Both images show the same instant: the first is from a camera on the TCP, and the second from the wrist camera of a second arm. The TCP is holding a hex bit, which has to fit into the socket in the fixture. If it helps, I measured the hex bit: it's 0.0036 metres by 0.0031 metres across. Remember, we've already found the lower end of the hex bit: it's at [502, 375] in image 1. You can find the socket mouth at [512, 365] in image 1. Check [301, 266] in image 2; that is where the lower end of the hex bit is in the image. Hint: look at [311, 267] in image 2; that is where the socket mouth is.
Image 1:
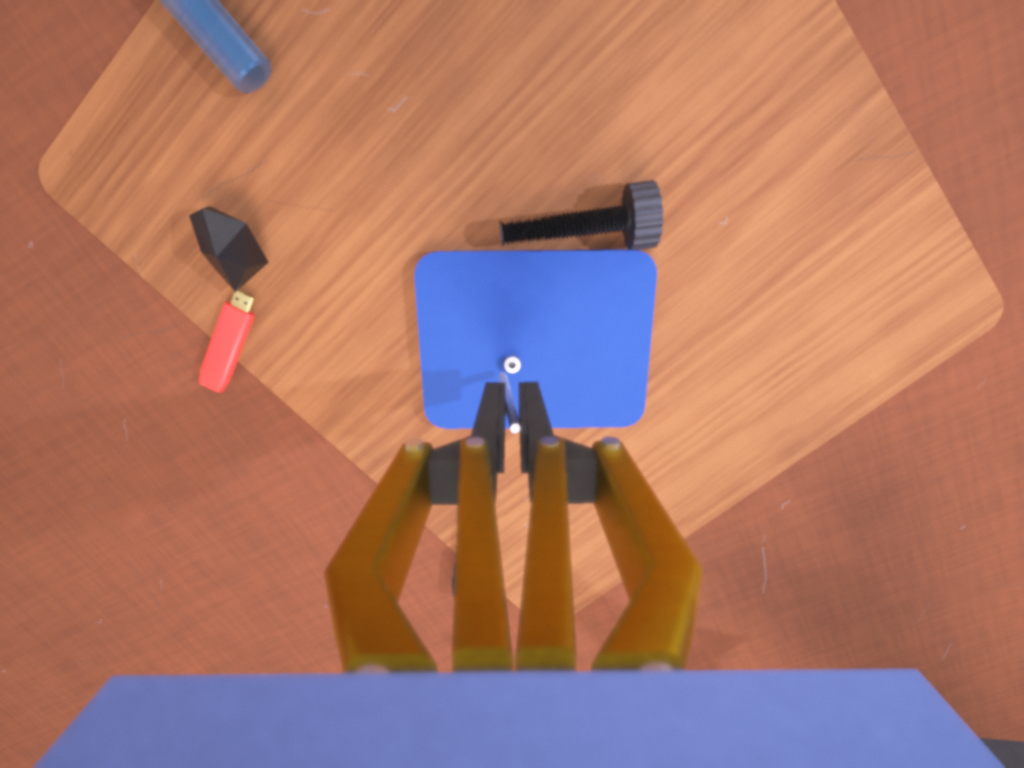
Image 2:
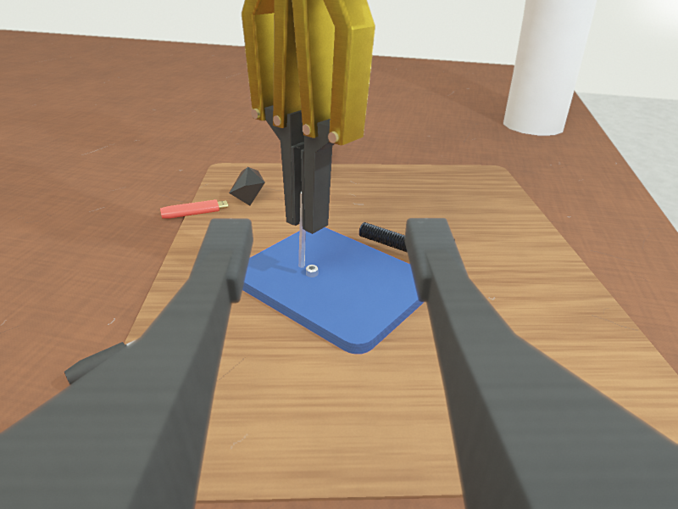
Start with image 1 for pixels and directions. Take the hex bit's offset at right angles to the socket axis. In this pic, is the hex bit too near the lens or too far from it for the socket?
Too far
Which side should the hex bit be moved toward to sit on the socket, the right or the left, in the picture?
right
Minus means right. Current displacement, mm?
4 mm
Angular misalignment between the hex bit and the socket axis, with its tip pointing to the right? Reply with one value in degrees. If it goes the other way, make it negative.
-6
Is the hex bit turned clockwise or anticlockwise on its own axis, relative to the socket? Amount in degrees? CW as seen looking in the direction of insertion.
Can't tell exactly from this view: probably between 12° clockwise and 16° anticlockwise. A closer look or another angle would help.
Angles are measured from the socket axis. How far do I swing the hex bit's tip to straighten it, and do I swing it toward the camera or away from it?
2°, away from the camera
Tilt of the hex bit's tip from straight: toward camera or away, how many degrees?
Toward, 2°
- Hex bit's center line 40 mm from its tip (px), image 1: [512, 417]
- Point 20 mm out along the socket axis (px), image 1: [512, 381]
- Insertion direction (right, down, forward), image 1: [0.00, -0.33, 0.94]
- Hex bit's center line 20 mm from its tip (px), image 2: [302, 237]
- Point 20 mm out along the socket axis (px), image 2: [311, 237]
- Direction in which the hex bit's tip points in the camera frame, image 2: [-0.07, 0.78, 0.62]
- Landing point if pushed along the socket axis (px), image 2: [301, 268]
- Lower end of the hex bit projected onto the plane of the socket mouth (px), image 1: [502, 374]
